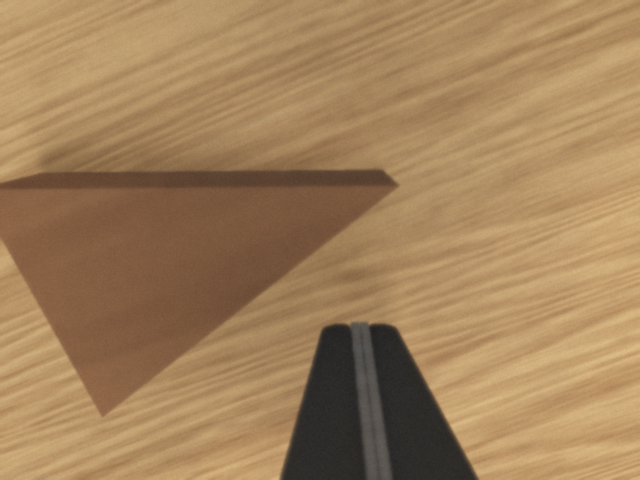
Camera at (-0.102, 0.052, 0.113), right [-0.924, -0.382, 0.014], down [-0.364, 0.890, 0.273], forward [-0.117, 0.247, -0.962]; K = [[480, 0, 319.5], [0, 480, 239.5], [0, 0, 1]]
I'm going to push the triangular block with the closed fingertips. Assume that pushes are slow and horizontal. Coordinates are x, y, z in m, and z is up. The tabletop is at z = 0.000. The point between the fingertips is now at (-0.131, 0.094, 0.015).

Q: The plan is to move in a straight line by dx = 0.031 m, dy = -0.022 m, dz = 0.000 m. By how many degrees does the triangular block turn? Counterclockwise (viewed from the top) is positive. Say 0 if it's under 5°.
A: 30
